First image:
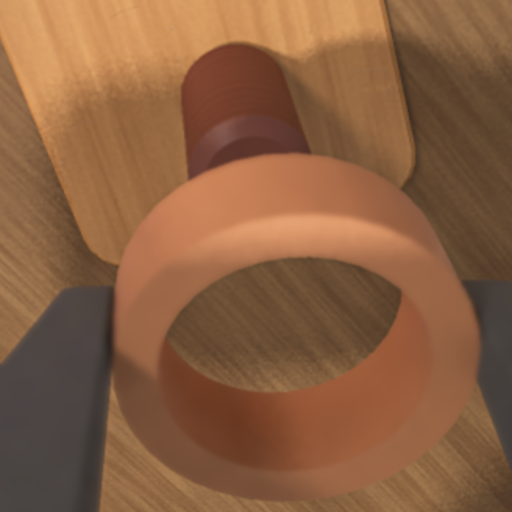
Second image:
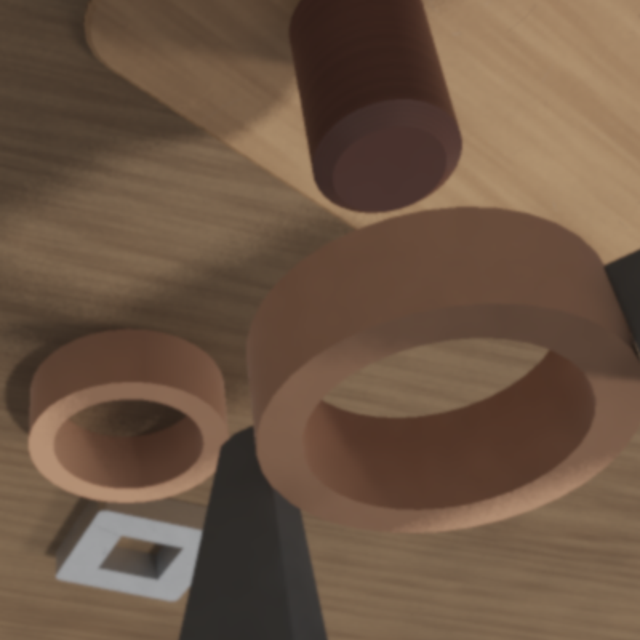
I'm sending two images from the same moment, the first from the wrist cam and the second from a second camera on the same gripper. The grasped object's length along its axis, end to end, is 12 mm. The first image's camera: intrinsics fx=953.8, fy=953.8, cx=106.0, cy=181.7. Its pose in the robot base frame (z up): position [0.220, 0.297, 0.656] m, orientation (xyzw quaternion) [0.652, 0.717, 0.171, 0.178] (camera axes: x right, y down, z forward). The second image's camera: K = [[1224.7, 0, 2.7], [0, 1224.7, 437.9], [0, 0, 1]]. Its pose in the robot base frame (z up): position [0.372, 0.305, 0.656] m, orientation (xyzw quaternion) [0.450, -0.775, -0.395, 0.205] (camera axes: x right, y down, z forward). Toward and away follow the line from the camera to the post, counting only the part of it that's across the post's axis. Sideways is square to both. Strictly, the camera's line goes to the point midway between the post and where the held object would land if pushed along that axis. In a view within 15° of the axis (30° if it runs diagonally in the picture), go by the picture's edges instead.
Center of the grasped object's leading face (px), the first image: (277, 297)
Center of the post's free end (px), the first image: (252, 179)
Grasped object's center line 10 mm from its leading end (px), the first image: (291, 358)
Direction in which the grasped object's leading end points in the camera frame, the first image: [0.03, -0.48, 0.88]
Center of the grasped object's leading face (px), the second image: (423, 336)
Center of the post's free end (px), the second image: (389, 170)
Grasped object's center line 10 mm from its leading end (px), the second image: (441, 416)
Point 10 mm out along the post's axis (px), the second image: (403, 233)
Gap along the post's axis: 24.9 mm
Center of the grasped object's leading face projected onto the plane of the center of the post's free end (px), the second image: (384, 167)
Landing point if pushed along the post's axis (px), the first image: (253, 184)

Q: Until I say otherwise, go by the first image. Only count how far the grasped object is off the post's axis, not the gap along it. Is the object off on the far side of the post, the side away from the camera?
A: Yes

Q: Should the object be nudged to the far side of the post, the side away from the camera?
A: No
